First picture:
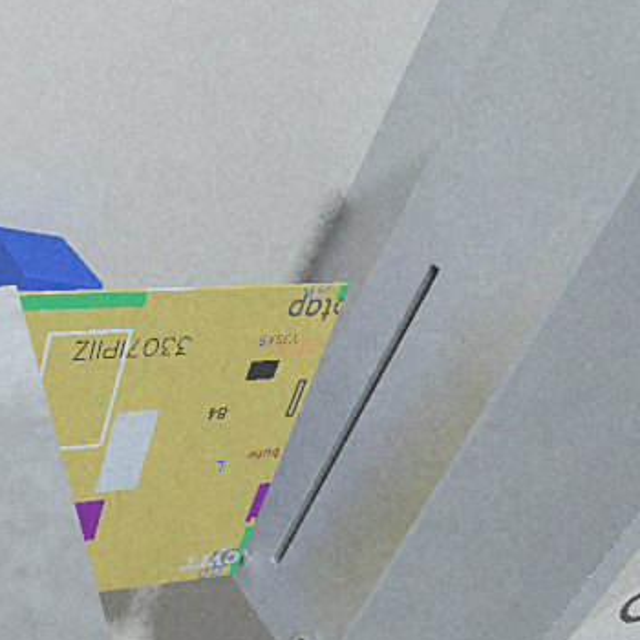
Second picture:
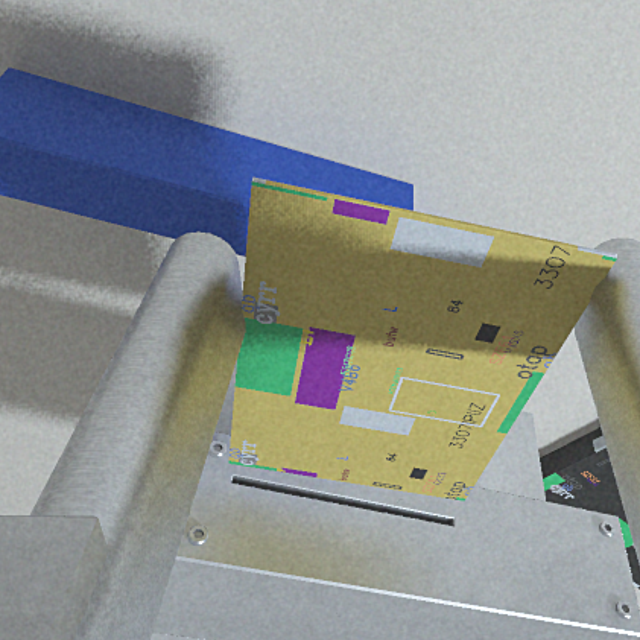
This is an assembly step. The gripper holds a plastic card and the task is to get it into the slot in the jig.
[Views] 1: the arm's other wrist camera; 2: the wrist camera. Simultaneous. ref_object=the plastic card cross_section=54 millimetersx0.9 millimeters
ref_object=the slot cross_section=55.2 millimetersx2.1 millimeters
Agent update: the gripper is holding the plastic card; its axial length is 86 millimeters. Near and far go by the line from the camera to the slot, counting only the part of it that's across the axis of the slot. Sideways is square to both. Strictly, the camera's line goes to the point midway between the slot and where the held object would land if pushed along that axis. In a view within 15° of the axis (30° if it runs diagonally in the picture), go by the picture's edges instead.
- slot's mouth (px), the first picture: [347, 427]
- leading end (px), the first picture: [285, 442]
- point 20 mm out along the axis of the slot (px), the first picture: [238, 411]
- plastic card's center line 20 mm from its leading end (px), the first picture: [174, 452]
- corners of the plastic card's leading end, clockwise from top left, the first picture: [342, 291], [346, 294], [238, 567], [235, 564]
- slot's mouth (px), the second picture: [347, 501]
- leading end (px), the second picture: [349, 481]
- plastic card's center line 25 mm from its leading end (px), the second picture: [368, 427]
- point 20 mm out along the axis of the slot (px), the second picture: [375, 454]
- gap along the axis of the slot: 11 mm
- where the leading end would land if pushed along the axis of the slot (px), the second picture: [334, 507]
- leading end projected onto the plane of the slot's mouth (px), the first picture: [345, 451]

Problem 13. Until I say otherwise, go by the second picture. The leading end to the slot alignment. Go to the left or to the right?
right

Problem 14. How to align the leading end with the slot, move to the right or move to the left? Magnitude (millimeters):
2 mm right

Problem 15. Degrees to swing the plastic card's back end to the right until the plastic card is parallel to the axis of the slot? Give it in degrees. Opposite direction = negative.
4.6

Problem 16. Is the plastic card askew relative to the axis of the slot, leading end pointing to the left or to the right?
right

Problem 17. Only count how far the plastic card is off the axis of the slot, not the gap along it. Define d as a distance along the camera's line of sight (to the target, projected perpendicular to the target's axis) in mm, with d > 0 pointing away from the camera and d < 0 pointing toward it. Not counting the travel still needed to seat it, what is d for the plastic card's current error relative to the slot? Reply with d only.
-3

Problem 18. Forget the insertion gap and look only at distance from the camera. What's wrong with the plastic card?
Too close to the camera.

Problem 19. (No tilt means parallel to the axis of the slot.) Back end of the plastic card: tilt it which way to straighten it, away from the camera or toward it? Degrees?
Away from the camera, 10.4°

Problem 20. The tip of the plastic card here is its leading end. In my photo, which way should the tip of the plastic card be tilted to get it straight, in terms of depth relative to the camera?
Toward the camera

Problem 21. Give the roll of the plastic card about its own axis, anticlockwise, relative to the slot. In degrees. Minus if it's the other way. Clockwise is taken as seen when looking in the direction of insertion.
-2.1

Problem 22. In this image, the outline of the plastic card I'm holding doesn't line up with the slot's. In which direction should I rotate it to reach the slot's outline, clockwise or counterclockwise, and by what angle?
Counterclockwise, 2.1°.

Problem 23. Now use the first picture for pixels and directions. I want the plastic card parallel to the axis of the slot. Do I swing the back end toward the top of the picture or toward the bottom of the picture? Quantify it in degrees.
10.8 degrees up

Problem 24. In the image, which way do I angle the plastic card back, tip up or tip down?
Tip down
